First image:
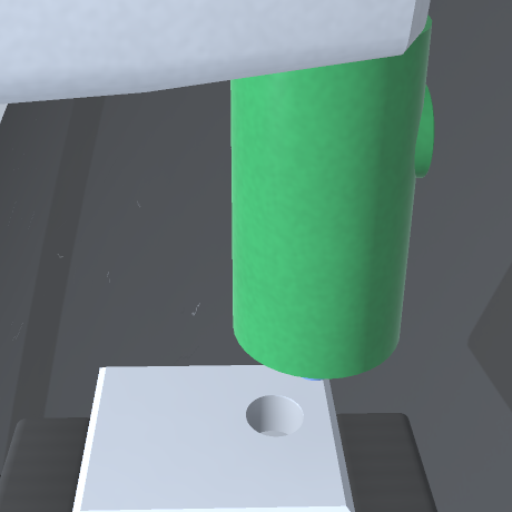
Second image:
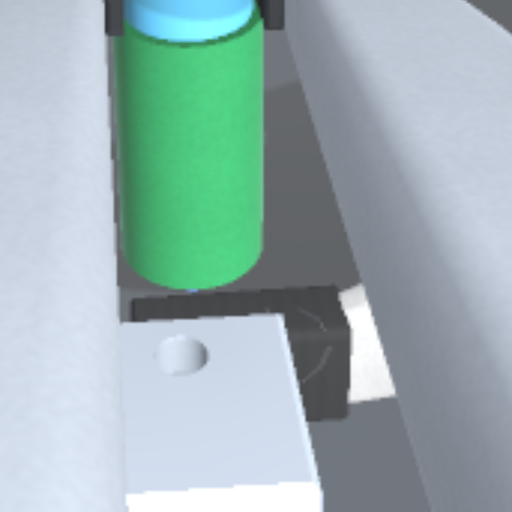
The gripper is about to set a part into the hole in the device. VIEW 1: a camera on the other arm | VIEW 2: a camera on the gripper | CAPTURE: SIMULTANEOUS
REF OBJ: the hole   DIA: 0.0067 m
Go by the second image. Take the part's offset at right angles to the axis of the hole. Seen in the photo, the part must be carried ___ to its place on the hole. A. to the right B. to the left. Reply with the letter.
B
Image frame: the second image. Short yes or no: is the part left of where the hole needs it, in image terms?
No
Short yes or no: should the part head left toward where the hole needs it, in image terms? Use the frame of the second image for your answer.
Yes
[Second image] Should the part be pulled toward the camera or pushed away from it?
pulled
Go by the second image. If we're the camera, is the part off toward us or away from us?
away from us
